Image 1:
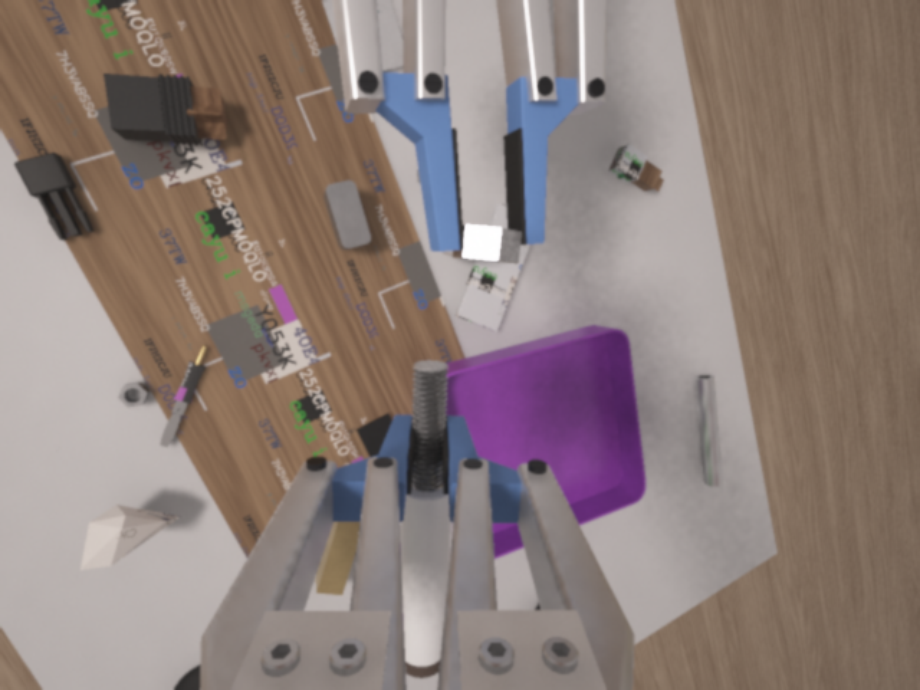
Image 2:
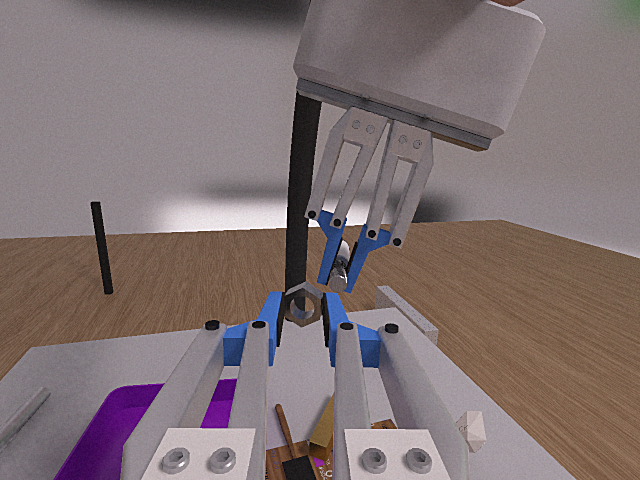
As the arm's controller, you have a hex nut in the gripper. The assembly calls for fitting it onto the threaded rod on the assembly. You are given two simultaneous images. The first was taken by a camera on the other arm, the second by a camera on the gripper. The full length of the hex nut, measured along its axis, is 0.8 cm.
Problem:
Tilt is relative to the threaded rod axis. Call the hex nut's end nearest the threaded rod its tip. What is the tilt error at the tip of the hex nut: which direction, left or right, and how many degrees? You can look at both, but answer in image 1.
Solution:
Left, 3°

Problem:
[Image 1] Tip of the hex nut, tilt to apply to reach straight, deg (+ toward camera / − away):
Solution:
-4°

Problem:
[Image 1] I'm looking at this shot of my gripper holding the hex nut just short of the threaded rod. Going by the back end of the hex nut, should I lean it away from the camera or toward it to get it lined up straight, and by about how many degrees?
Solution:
Toward the camera, 4°

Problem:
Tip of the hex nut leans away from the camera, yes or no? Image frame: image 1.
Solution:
No

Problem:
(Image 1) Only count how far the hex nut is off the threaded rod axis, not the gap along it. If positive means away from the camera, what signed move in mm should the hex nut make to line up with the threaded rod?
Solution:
-3.7 mm

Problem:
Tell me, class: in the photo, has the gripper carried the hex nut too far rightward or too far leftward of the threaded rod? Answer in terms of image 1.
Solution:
It has carried it too far rightward.
